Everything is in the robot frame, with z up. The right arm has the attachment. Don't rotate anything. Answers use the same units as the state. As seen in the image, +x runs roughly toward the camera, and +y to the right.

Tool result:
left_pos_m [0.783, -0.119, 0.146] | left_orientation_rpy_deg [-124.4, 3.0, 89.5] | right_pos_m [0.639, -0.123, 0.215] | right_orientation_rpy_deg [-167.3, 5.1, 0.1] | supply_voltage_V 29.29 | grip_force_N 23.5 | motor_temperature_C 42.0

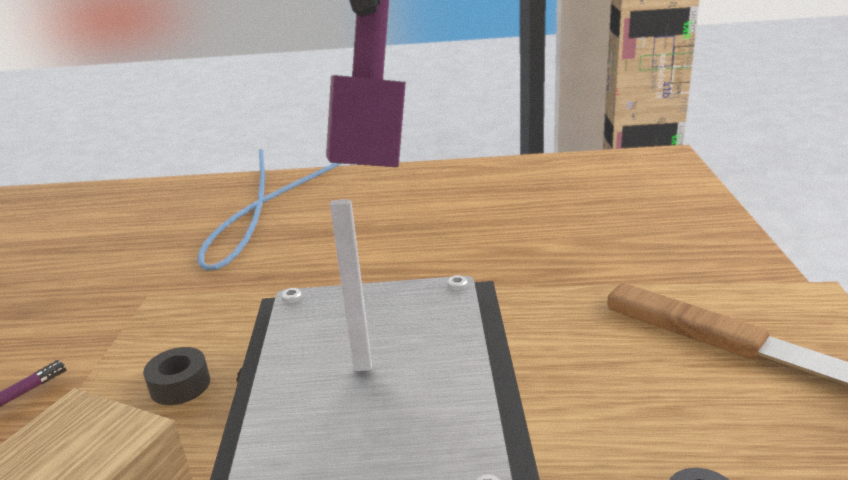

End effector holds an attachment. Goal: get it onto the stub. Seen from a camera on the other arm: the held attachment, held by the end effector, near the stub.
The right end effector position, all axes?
[0.639, -0.123, 0.215]

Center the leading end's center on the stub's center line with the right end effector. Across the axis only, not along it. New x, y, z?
[0.646, -0.128, 0.215]

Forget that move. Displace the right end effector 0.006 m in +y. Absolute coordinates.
[0.639, -0.117, 0.215]
